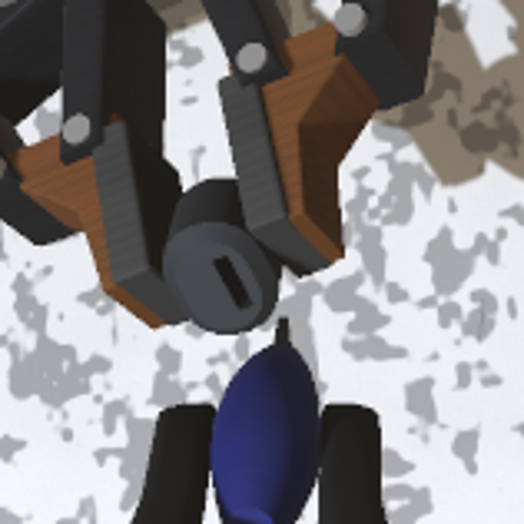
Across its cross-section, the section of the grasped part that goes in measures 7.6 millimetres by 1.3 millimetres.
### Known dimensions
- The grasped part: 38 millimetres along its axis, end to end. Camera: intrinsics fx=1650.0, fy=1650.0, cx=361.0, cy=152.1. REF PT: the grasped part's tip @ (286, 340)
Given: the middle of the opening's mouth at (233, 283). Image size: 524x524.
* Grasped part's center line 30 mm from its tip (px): (259, 484)
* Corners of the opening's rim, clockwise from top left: (211, 261), (227, 255), (254, 305), (239, 311)
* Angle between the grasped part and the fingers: 4°
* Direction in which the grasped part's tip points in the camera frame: [0.06, -0.45, 0.89]
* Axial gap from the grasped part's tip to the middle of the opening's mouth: 0.0126 m
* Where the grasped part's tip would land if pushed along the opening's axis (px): (292, 291)
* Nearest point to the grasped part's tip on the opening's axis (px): (224, 331)

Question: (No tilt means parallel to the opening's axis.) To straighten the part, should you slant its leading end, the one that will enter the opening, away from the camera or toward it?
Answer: away

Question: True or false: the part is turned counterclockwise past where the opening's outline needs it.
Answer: False

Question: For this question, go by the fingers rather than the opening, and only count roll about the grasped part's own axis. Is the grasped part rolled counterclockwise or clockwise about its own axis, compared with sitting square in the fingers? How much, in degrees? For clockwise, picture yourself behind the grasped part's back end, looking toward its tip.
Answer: Counterclockwise, 4°

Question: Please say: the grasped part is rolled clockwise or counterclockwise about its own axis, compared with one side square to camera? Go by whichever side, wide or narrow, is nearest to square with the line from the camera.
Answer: Counterclockwise
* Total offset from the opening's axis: 0.0082 m
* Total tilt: 2°
